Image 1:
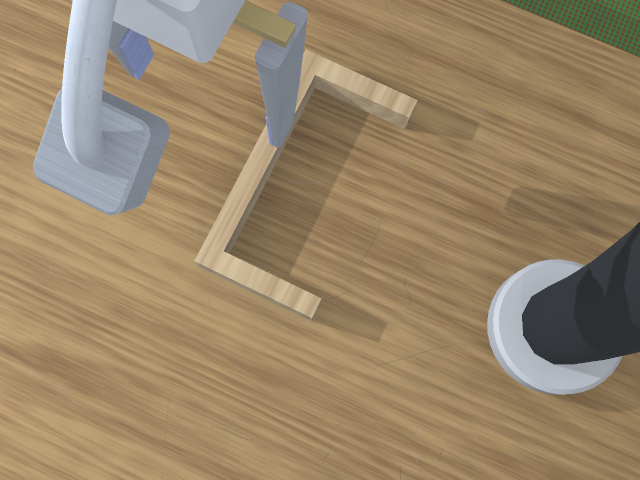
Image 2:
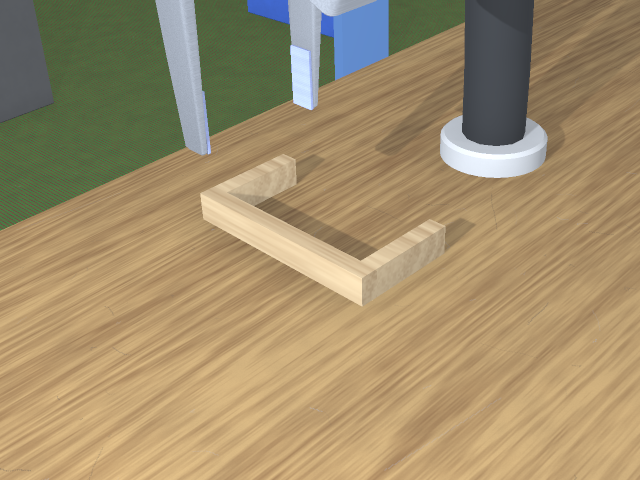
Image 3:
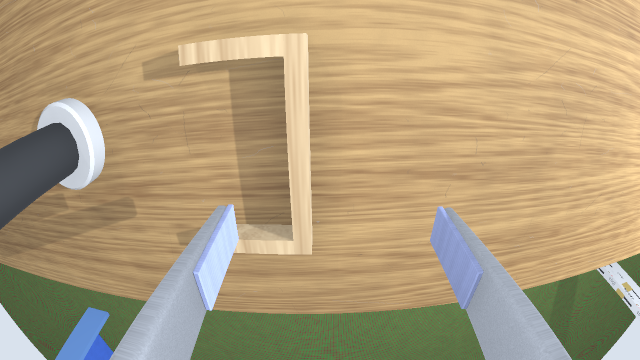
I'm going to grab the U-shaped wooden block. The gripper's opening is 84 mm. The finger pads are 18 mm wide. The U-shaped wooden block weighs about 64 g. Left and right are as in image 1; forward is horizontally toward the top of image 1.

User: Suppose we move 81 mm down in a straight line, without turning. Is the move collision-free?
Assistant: Yes.
